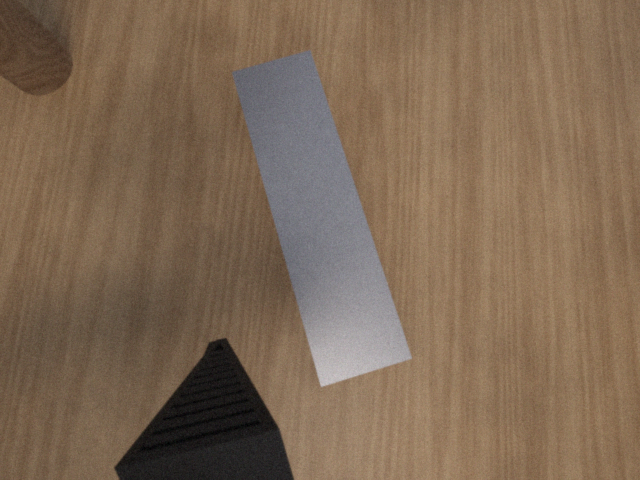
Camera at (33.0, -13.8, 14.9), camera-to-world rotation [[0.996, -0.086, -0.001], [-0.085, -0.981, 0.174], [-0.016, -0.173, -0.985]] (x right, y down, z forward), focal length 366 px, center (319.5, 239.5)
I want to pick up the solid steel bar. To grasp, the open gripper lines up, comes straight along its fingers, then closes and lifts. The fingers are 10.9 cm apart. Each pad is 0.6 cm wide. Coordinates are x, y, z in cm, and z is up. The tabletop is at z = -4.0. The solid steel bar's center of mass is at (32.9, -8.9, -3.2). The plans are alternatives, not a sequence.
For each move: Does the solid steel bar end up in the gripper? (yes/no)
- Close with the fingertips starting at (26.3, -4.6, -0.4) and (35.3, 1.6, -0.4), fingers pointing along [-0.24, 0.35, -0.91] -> no
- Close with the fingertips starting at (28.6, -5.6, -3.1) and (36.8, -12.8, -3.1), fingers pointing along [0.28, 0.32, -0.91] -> no
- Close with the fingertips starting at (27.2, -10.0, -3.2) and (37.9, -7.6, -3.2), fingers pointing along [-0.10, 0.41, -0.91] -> yes
